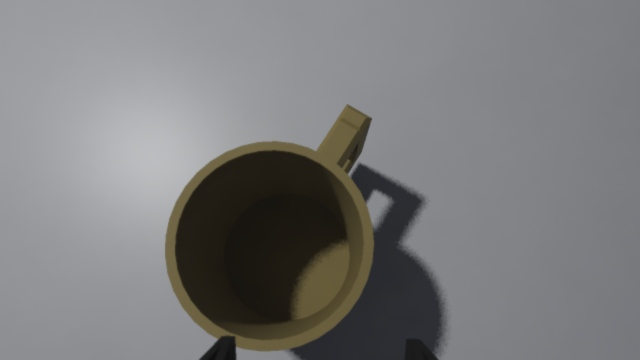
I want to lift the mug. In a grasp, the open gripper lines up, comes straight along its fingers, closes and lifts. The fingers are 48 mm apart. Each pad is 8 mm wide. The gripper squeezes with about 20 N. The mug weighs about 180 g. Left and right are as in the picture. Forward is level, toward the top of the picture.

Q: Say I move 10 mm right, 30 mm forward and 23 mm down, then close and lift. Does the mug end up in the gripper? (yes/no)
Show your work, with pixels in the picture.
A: Open fingertips: (281, 246) and (417, 248)
Their height above the table: 76 mm
Way in: clear.
The fingers overlap it by 6 mm from their tips.
Width at the pads: 4 mm
Once gripped, the pads press on it head-on.
Weight: about 180 g
Center of mass: (288, 238)
The pads can hold that.
Answer: yes
